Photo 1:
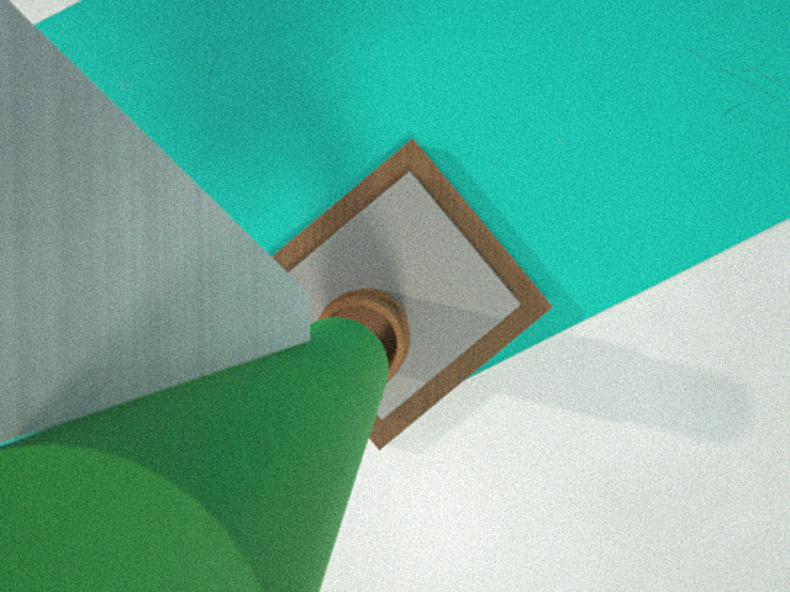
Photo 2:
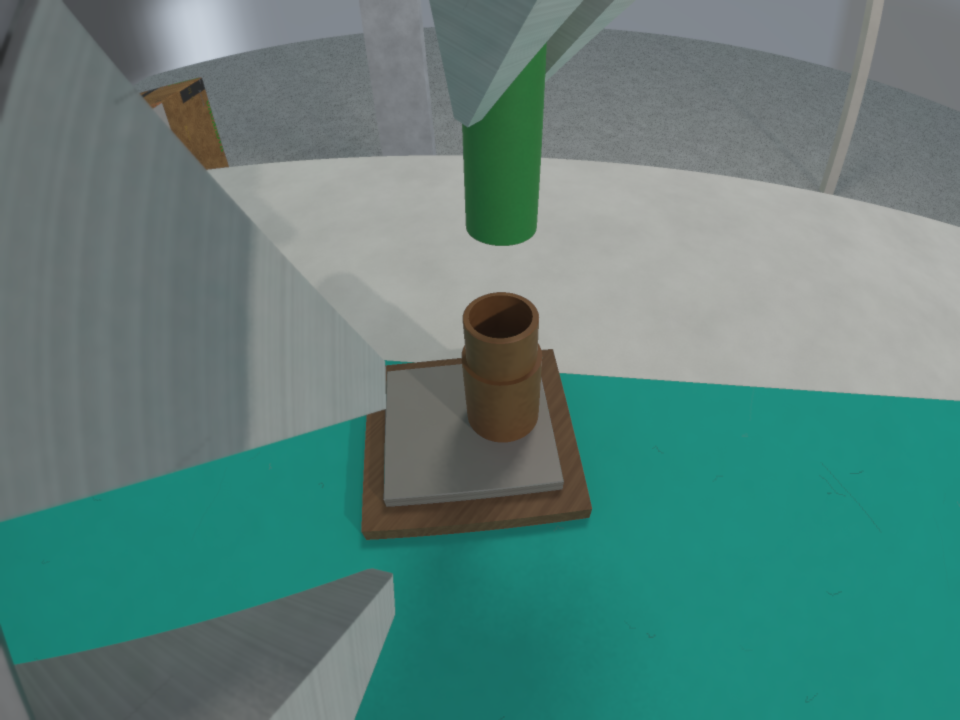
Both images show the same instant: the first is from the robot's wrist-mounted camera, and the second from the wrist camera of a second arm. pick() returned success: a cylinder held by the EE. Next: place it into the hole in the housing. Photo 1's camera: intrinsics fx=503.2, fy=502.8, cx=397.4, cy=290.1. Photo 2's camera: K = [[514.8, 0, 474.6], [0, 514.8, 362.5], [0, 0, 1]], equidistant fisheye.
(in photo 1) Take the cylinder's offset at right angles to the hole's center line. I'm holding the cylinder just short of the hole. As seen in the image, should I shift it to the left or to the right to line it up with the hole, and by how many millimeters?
To the right, 1.3 mm
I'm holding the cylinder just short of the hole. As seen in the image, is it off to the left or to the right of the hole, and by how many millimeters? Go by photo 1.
To the left, 1.3 mm
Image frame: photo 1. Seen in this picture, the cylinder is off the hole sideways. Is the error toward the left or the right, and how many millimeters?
Toward the left, 1.3 mm
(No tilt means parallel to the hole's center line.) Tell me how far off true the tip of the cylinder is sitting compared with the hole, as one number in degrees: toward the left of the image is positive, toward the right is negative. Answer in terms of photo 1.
-2°
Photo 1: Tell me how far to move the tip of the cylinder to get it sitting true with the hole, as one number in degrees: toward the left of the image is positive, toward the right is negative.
2°
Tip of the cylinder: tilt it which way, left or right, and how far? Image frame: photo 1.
2° to the left
